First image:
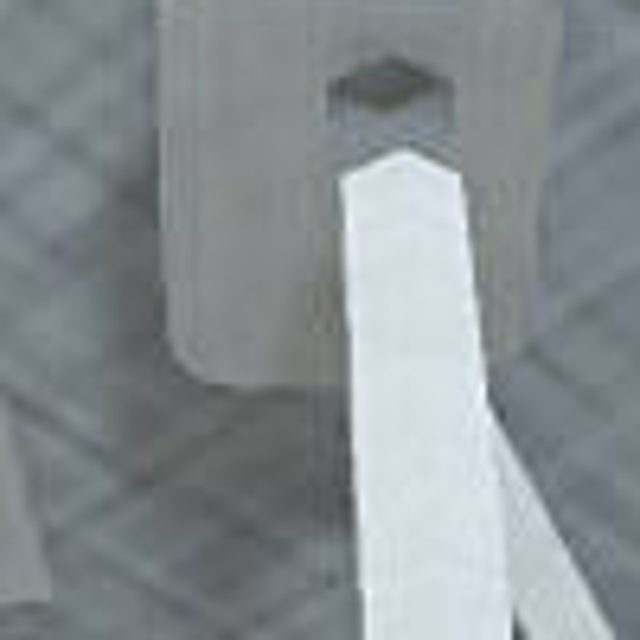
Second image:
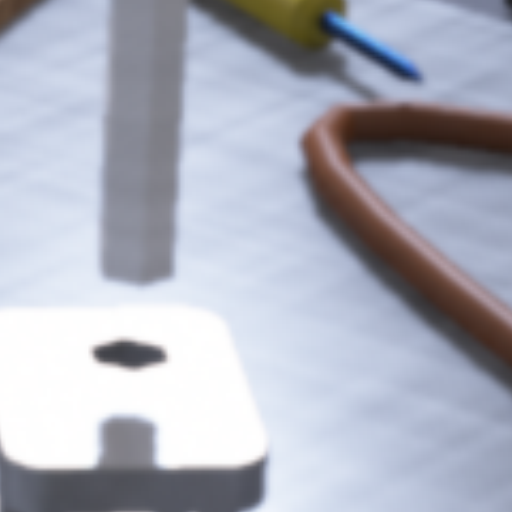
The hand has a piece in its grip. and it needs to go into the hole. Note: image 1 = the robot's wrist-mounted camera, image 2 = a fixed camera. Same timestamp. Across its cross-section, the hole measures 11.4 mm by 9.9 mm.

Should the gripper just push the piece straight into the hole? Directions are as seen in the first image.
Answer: Yes. It's lined up and straight, so push it straight in.
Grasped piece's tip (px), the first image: x=400, y=202
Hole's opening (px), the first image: x=389, y=111
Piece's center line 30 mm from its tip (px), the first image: x=425, y=509
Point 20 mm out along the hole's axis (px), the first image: x=403, y=285
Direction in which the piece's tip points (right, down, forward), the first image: [0.00, -0.58, 0.82]
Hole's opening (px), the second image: x=129, y=354
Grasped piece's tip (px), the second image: x=135, y=271
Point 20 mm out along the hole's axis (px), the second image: x=136, y=200
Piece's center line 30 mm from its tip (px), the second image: x=146, y=32
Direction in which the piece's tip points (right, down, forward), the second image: [-0.03, 0.86, 0.51]
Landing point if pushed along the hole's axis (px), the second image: x=131, y=354
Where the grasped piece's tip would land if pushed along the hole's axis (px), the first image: x=392, y=111
